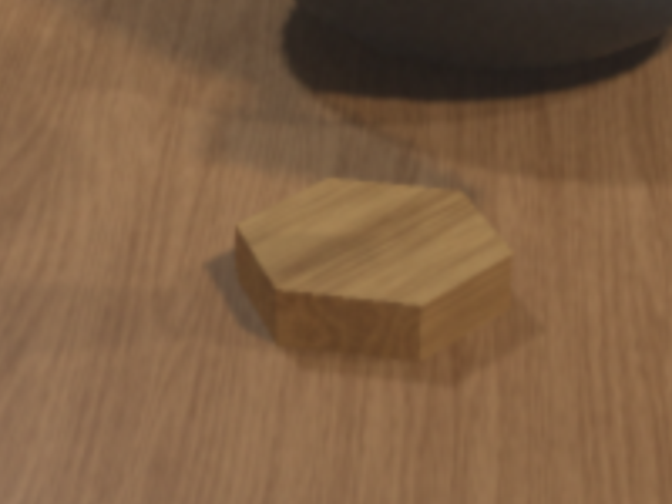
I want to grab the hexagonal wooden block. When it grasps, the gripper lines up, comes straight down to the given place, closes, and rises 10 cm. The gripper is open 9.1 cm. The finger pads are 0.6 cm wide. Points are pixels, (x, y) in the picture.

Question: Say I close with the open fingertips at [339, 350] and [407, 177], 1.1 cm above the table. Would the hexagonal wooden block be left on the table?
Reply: No
